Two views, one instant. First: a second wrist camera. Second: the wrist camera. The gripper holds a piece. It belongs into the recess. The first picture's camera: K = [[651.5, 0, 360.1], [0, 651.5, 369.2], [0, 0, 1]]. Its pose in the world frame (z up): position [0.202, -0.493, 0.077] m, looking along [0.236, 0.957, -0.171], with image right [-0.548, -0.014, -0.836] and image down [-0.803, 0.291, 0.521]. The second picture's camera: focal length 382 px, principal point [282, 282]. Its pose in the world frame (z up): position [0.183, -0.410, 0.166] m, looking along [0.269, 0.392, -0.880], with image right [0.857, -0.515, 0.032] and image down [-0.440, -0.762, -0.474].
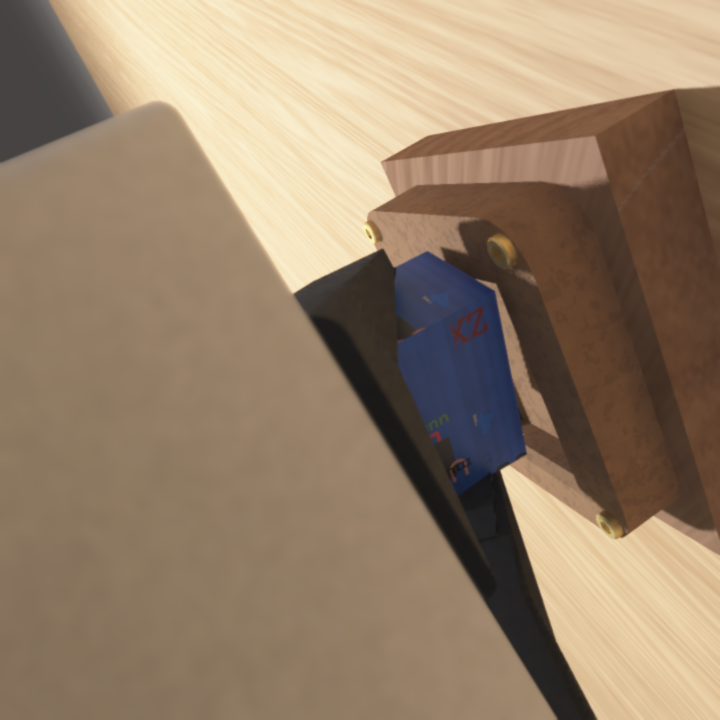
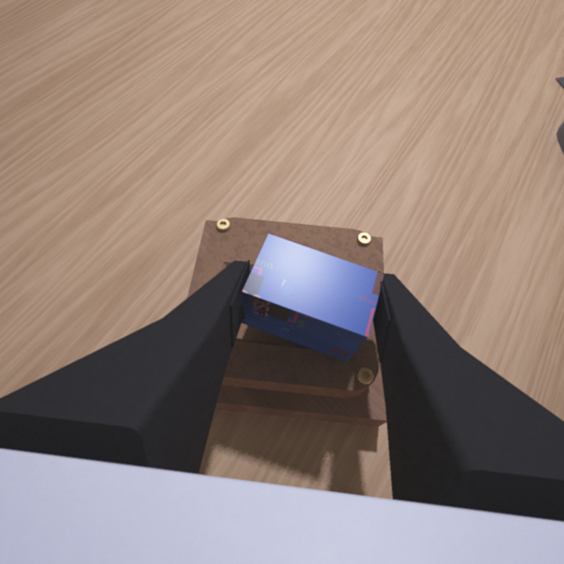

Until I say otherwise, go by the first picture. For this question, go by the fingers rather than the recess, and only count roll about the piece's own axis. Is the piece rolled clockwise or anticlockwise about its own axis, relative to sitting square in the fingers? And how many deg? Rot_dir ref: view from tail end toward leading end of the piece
13 deg clockwise
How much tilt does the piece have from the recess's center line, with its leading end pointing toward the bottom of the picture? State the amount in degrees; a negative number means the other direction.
3
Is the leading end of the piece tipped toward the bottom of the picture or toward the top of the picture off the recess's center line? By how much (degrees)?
3 deg down
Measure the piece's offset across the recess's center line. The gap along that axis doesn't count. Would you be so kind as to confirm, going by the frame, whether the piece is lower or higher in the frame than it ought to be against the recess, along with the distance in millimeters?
Higher, 6 mm
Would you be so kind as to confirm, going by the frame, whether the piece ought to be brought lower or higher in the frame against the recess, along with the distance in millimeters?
Lower, 6 mm
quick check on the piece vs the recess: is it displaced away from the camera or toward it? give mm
toward the camera, 9 mm
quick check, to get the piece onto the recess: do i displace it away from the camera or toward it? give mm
away from the camera, 9 mm
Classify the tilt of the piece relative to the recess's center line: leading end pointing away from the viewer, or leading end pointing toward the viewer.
away
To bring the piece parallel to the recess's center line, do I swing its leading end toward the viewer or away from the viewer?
toward
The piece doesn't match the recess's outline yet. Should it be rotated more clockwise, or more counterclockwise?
It should be rotated more counterclockwise.
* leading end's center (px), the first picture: [478, 354]
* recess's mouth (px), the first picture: [495, 374]
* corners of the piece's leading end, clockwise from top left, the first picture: [427, 250], [495, 290], [527, 454], [465, 400]
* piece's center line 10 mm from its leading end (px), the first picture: [437, 376]
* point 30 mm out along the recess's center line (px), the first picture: [382, 448]
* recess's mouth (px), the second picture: [280, 304]
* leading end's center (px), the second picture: [303, 314]
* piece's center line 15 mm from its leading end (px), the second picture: [309, 297]
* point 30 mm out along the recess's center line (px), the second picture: [282, 265]
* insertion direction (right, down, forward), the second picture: [-0.03, 0.47, 0.88]
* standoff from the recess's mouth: 4 mm
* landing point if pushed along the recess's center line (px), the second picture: [302, 318]
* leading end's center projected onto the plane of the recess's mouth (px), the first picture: [493, 344]
